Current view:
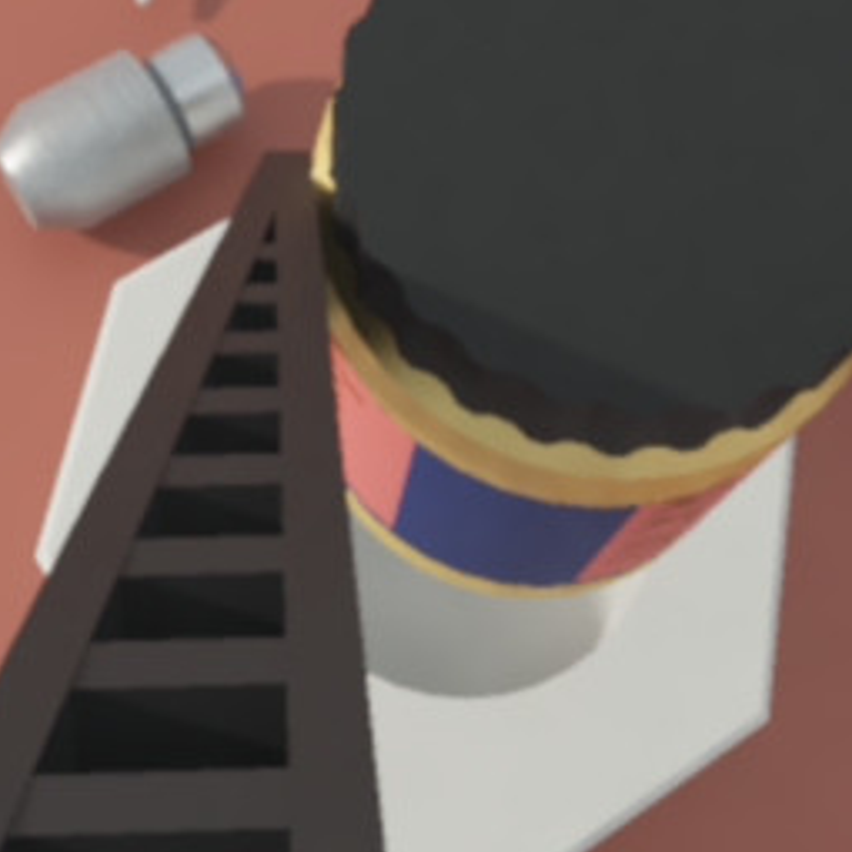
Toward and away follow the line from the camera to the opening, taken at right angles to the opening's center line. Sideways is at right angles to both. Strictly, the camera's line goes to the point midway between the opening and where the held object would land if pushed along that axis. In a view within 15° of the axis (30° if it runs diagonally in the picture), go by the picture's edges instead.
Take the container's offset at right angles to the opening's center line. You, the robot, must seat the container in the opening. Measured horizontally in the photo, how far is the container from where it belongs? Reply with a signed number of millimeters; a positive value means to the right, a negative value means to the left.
+2.5 mm
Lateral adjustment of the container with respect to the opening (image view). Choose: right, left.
Left
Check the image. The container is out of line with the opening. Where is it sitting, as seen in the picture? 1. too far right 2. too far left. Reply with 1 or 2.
1
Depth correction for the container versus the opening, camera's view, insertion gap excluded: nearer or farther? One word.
nearer
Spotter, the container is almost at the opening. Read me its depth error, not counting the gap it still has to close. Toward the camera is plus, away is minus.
-5.7 mm
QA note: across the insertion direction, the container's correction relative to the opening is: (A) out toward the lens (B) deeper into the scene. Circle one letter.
A
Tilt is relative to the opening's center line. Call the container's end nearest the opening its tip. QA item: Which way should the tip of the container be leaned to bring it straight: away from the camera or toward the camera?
The tip should be leaned 2° toward the camera.
